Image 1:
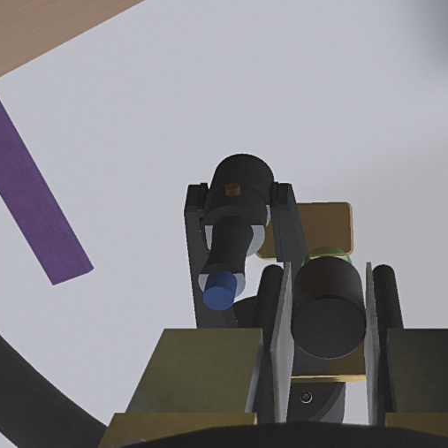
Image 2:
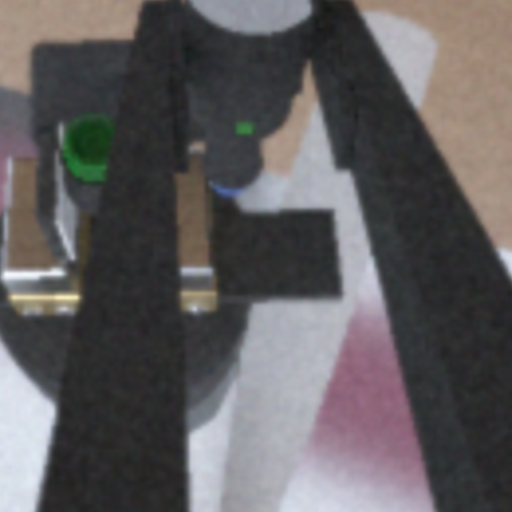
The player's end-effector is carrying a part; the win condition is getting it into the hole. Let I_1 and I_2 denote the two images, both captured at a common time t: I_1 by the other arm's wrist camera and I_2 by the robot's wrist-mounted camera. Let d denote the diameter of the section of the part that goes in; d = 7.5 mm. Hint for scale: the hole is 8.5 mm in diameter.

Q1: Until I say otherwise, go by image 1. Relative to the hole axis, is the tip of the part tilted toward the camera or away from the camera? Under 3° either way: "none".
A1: away
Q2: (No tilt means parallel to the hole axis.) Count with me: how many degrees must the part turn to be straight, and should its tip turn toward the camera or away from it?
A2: 7 degrees, toward the camera.
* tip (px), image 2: [229, 178]
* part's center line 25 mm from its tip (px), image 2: [238, 107]
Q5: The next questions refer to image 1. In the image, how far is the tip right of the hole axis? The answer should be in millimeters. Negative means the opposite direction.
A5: -23.8
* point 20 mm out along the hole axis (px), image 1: [326, 230]
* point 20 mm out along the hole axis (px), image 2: [86, 96]
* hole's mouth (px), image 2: [93, 139]
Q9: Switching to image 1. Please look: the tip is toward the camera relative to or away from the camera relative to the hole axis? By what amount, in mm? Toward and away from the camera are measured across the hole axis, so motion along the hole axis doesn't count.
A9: 13.4 mm away
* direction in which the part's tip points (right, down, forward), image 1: [0.03, 0.52, -0.86]
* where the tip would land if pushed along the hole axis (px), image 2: [228, 183]
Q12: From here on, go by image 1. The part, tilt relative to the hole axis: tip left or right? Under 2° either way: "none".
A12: none
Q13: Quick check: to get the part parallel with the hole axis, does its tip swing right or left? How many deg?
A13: 1° left
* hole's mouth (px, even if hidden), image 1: [327, 268]
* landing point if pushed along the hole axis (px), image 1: [216, 305]
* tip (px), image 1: [218, 298]
